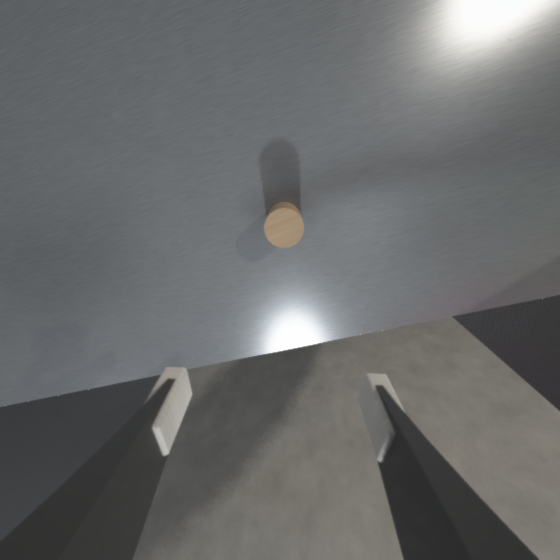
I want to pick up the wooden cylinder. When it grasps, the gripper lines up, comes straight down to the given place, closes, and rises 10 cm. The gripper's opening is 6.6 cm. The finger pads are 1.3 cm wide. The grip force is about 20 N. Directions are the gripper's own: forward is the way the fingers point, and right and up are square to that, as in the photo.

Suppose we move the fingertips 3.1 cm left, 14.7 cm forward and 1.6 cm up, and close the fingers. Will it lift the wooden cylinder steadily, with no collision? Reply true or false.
false

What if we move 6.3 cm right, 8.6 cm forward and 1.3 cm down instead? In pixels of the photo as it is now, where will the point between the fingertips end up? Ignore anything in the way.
(361, 300)

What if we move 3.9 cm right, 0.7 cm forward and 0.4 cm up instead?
(372, 365)
